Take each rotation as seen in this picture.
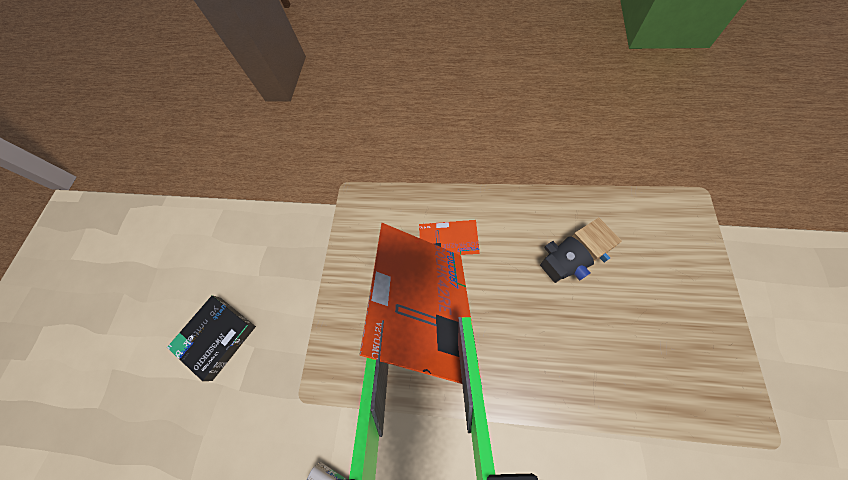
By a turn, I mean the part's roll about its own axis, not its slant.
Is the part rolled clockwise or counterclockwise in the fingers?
clockwise
